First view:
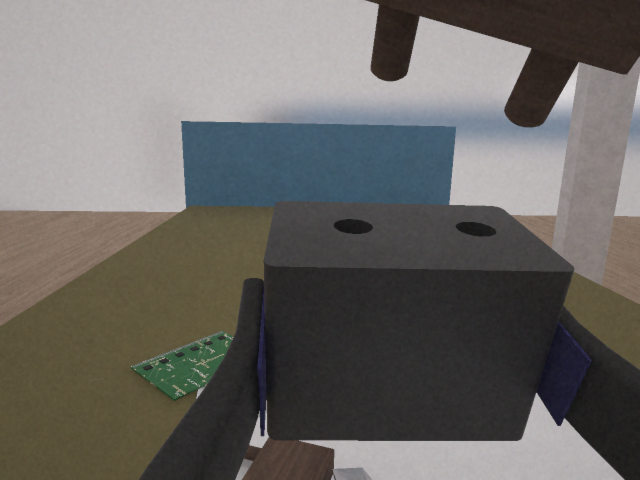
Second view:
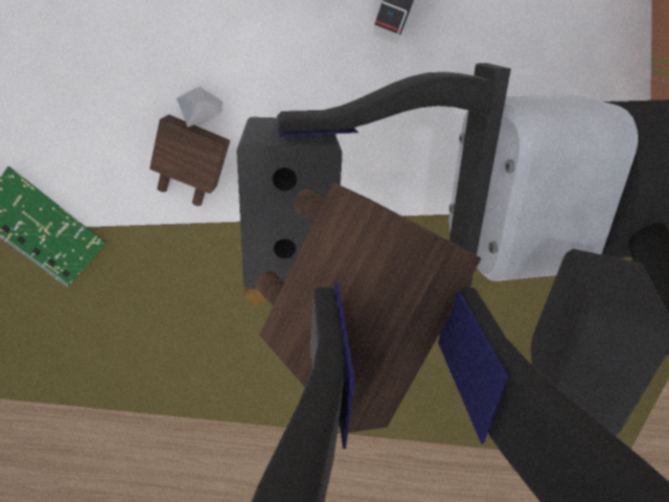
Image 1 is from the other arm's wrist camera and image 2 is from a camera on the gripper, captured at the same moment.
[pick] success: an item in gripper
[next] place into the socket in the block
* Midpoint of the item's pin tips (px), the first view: (453, 93)
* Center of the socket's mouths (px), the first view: (414, 227)
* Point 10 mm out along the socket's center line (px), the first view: (420, 182)
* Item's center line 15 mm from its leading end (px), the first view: (479, 14)
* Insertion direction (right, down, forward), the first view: [-0.04, 0.91, 0.41]
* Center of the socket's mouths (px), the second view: (284, 215)
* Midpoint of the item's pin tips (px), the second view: (283, 241)
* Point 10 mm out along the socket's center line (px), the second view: (284, 227)
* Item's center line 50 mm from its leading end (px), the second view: (402, 334)
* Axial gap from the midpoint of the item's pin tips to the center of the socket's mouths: 28 mm
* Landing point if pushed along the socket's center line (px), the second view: (284, 205)
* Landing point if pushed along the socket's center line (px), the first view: (432, 227)
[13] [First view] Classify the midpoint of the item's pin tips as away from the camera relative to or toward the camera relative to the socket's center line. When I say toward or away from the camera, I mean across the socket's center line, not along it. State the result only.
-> Away
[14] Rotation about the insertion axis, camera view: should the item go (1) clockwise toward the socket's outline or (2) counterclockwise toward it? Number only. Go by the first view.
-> 2
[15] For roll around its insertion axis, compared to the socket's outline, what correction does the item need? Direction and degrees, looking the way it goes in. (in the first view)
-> Counterclockwise 29°
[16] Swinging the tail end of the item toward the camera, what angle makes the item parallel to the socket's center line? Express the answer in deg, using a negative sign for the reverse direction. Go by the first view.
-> -31
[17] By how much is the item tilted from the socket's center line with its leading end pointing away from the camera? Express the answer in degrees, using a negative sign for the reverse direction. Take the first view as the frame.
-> 31
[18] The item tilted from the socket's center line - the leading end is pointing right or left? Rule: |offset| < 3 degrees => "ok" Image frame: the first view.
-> Left
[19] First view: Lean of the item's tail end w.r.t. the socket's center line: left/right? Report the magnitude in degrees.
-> Right, 8 degrees
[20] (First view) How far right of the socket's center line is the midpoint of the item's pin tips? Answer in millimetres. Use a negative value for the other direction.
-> 4
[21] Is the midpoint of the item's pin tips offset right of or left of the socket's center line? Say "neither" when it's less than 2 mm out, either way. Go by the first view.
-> Right
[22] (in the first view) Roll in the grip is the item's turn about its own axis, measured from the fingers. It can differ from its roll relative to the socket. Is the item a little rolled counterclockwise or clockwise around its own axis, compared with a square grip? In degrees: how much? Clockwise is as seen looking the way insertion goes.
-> Clockwise, 29 degrees
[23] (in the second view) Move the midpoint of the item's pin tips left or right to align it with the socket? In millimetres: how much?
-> 0 mm
